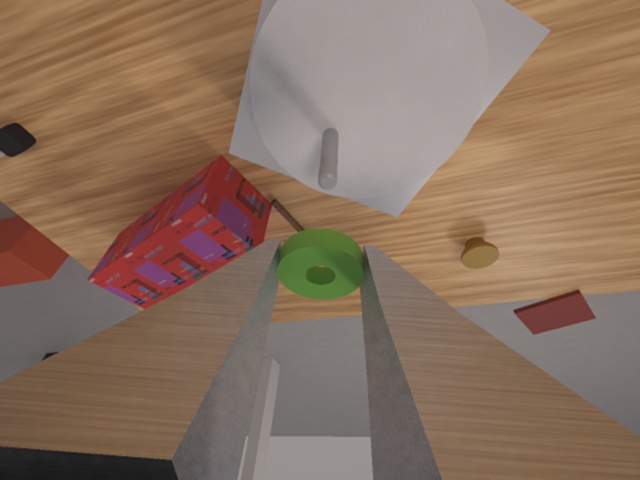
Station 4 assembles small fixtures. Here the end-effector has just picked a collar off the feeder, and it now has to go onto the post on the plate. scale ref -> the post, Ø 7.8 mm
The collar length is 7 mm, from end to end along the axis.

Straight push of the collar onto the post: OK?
Yes. It's lined up and straight, so guide it straight on.
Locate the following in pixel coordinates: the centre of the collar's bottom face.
[321, 257]
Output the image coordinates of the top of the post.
[327, 183]
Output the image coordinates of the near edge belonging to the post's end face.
[327, 177]
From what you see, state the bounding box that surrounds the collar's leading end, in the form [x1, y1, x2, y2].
[280, 227, 362, 282]
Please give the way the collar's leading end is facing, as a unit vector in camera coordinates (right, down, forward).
[0.06, -0.74, 0.67]
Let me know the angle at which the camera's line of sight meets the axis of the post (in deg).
36 degrees
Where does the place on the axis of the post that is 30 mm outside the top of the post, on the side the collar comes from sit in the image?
[323, 235]
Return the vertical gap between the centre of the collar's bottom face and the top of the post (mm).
39.9 mm
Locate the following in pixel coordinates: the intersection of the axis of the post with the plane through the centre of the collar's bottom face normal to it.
[322, 257]
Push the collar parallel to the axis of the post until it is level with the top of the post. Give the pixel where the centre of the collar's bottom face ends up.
[326, 183]
